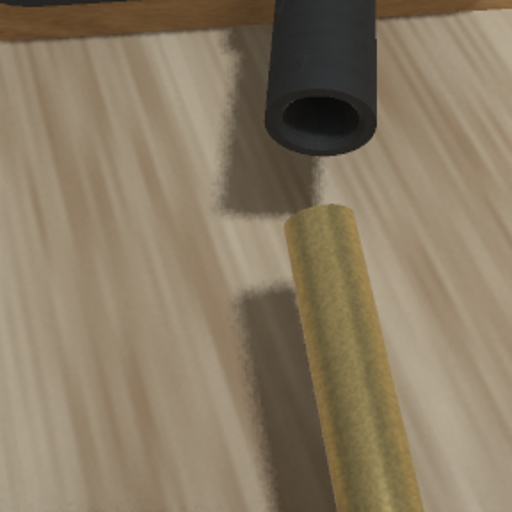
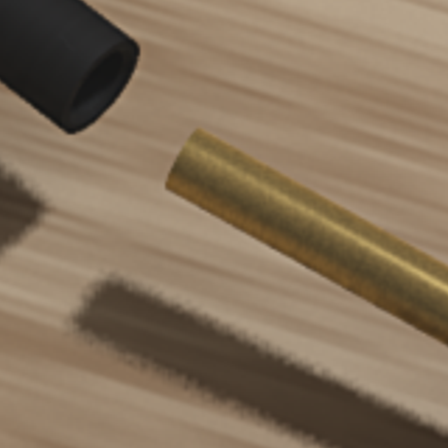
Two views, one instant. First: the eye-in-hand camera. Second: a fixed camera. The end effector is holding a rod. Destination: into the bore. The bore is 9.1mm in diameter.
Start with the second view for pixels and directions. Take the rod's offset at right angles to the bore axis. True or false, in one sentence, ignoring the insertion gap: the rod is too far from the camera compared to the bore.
True, it is too far from the camera.
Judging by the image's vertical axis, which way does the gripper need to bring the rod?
Up
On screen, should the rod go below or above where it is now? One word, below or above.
above
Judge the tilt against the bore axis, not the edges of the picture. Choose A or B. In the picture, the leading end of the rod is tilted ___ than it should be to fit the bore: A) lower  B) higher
A
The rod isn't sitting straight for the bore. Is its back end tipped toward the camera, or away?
Away
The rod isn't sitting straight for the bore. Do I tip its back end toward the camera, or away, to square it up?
Toward
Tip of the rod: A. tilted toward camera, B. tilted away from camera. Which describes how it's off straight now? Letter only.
A
